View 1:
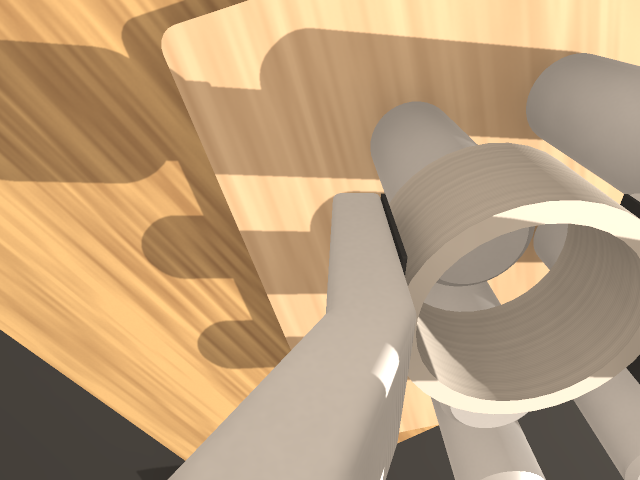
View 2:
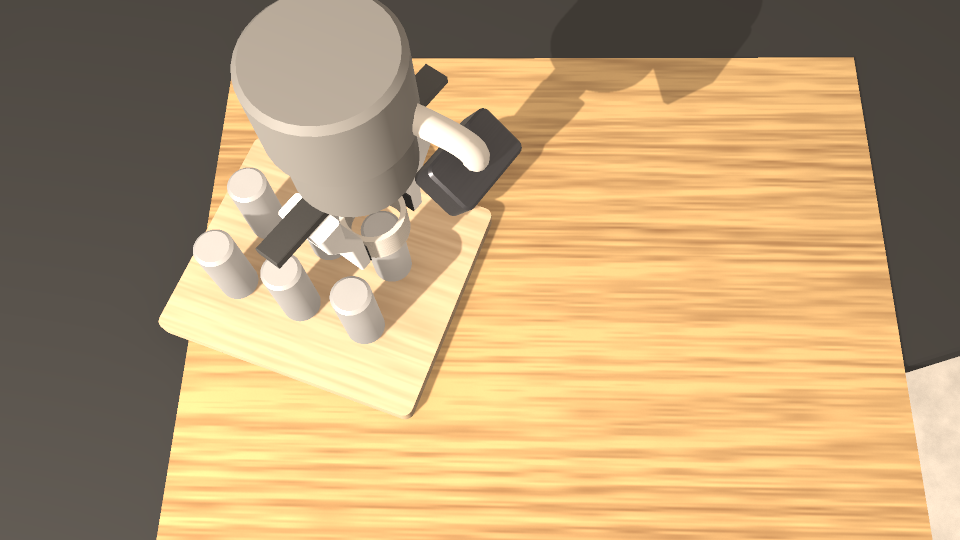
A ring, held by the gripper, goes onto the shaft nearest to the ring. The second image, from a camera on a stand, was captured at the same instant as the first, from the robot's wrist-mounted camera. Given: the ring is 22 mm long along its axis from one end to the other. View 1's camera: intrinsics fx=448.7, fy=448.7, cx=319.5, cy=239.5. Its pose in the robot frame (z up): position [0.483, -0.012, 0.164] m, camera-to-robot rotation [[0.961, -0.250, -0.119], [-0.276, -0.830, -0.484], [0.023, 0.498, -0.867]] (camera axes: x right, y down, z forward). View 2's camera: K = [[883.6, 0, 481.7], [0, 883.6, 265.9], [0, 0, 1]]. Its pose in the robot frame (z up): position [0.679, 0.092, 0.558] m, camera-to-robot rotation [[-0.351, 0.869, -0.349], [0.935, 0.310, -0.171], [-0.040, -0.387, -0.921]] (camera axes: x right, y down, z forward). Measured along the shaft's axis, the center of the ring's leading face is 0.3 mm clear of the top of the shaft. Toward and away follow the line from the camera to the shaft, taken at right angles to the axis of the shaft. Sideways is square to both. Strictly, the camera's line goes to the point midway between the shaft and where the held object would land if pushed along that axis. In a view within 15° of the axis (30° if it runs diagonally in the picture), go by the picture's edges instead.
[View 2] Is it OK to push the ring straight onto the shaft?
Yes. It's lined up and straight, so guide it straight on.
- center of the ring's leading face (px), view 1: [478, 243]
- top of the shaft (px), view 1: [472, 238]
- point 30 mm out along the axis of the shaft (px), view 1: [550, 359]
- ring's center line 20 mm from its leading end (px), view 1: [524, 314]
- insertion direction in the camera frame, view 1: [-0.02, -0.50, 0.87]
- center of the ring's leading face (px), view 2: [378, 228]
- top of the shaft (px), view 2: [380, 227]
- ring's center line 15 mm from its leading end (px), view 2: [374, 216]
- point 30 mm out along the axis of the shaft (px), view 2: [372, 204]
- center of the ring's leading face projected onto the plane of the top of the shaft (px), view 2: [378, 228]
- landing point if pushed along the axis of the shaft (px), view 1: [478, 242]
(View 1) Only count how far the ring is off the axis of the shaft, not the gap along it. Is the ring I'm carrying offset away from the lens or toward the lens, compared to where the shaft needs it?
It's offset away from the lens.
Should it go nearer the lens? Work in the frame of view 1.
Yes
